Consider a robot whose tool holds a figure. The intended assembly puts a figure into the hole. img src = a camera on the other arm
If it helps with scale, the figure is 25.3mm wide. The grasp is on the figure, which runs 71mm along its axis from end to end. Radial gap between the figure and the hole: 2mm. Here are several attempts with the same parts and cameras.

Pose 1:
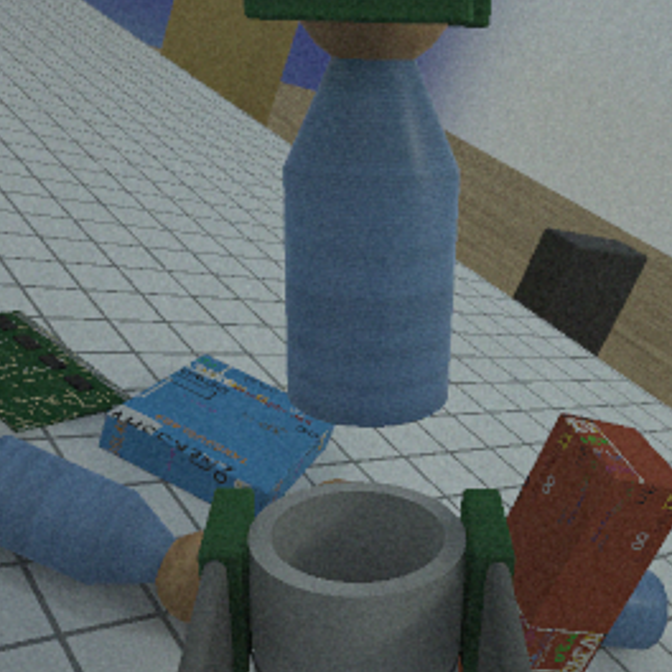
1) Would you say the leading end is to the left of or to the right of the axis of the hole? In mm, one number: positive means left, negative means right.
-1.3

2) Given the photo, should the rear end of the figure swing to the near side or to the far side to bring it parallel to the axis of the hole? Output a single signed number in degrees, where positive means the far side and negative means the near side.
0.5

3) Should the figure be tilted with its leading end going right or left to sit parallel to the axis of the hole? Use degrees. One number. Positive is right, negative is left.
0.0

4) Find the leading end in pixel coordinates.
(367, 394)

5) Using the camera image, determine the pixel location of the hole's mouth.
(357, 532)

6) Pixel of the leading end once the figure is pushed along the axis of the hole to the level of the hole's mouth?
(365, 532)

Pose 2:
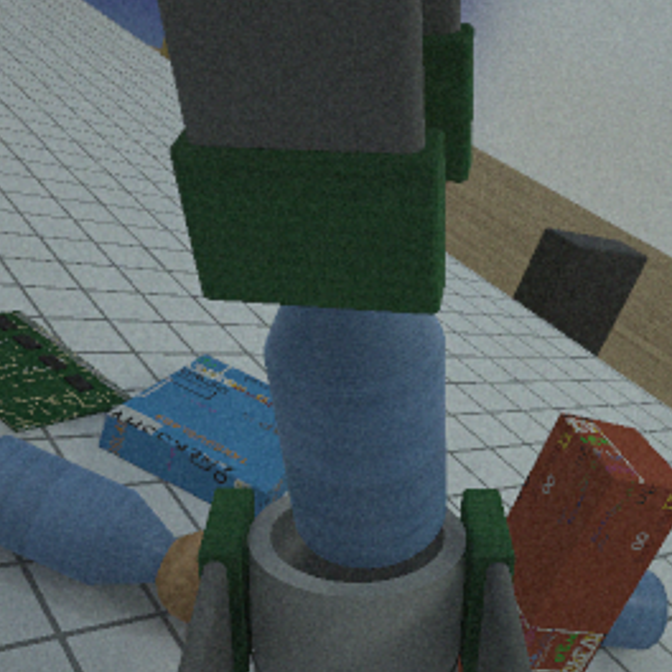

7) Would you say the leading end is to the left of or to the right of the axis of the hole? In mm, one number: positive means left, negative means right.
-2.0

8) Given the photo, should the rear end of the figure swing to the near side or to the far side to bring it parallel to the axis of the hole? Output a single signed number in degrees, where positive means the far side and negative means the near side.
20.4

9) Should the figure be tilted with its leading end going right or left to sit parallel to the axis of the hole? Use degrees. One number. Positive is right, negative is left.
-4.5

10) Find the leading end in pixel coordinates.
(370, 507)

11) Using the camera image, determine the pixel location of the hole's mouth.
(357, 532)

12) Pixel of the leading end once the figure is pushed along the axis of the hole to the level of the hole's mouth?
(369, 534)

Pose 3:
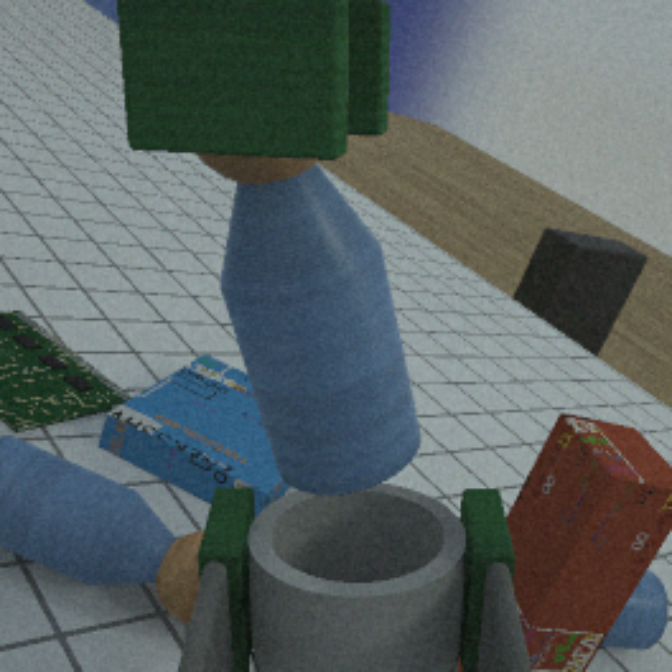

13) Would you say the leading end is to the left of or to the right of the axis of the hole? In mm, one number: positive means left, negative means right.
1.6

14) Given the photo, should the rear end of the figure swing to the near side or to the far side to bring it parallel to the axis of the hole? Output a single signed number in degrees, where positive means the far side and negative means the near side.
8.7

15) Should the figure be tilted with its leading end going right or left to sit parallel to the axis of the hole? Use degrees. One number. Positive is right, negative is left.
-12.6

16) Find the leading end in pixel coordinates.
(349, 450)

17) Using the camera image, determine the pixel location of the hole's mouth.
(357, 532)

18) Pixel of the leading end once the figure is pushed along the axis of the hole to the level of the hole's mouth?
(349, 507)

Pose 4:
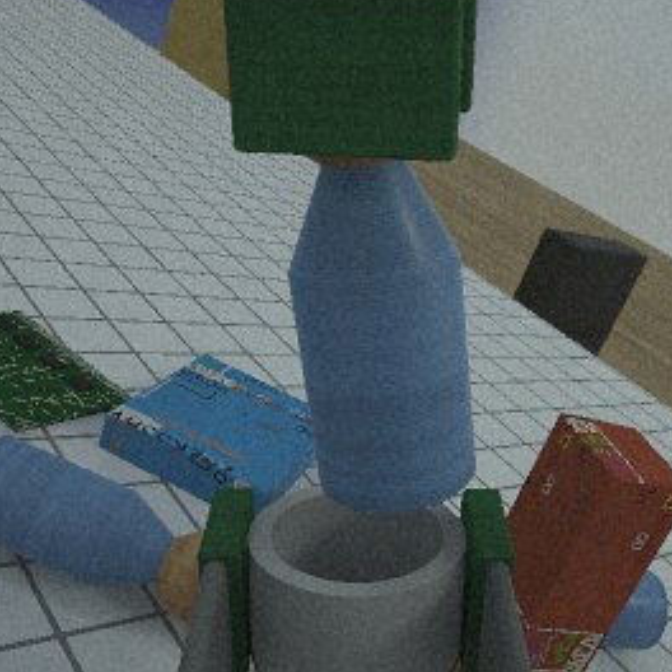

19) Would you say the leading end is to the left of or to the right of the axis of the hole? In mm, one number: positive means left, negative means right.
-6.4

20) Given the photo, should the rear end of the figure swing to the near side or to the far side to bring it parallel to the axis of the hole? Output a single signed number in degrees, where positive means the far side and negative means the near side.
2.7

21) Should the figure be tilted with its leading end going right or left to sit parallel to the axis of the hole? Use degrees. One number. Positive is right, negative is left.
-7.3

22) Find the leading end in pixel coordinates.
(397, 472)

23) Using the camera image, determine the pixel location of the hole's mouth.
(357, 532)

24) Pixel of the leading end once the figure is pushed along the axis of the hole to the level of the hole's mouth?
(395, 538)

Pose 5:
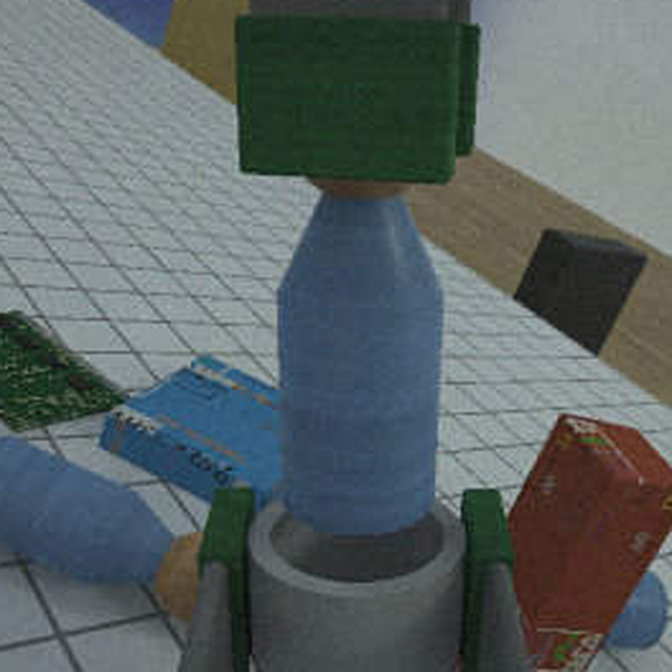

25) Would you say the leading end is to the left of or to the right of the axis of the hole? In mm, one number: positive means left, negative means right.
0.0

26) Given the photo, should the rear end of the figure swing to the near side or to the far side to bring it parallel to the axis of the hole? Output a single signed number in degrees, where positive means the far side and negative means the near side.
0.0

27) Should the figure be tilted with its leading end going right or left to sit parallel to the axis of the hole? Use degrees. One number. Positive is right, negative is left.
0.0

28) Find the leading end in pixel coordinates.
(358, 497)

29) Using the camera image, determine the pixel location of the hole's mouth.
(357, 532)

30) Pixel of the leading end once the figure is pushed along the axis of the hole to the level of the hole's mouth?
(357, 532)

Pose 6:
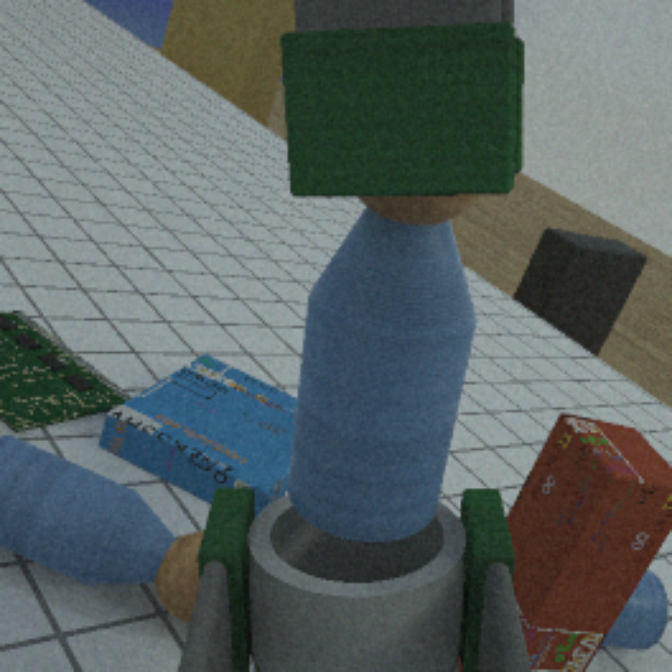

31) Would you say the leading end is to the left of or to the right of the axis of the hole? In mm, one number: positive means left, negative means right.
-0.7

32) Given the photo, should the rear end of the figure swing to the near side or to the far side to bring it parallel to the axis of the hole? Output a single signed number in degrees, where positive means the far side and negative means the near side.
8.1

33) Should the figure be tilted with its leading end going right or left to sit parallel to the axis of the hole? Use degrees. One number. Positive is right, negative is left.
6.7

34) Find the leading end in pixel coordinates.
(362, 494)

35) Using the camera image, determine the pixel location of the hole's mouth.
(357, 532)

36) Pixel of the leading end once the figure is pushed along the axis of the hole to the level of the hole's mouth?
(362, 525)

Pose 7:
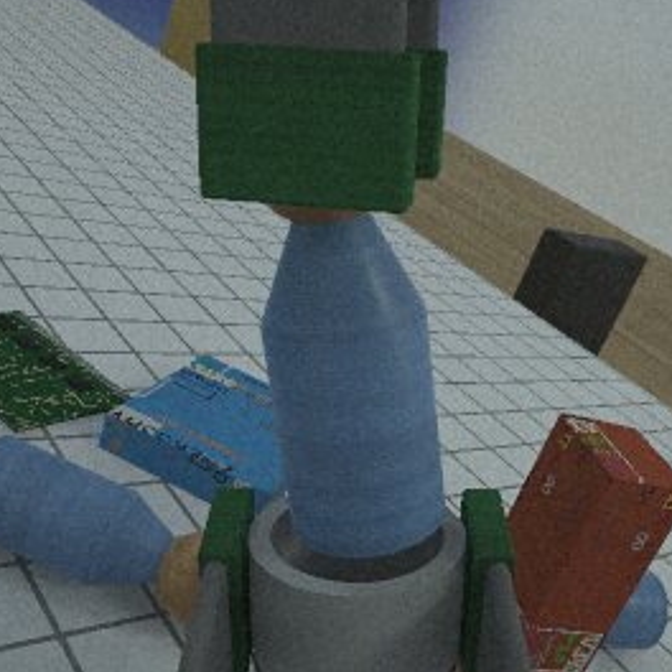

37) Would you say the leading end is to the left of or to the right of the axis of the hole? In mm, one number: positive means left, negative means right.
-1.9

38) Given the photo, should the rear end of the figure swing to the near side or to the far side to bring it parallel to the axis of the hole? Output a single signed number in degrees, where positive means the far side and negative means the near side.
-1.3

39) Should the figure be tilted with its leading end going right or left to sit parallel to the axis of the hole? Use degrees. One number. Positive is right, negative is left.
-7.5

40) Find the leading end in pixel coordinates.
(369, 518)

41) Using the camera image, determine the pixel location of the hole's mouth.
(357, 532)

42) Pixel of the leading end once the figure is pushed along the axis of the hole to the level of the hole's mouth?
(369, 537)

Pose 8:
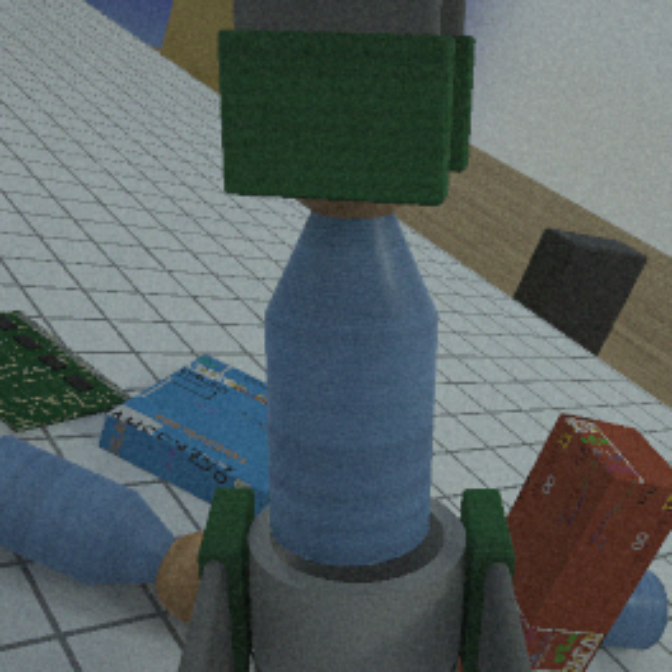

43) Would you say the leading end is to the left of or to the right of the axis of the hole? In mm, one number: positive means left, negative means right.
1.3

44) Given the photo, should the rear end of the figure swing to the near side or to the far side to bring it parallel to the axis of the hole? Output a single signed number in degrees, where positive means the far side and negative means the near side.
0.0

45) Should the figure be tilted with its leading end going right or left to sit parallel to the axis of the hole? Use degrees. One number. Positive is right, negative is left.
0.0

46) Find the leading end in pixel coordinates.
(349, 523)

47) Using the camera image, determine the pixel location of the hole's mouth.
(357, 532)

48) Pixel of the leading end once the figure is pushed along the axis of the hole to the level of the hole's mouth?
(349, 550)
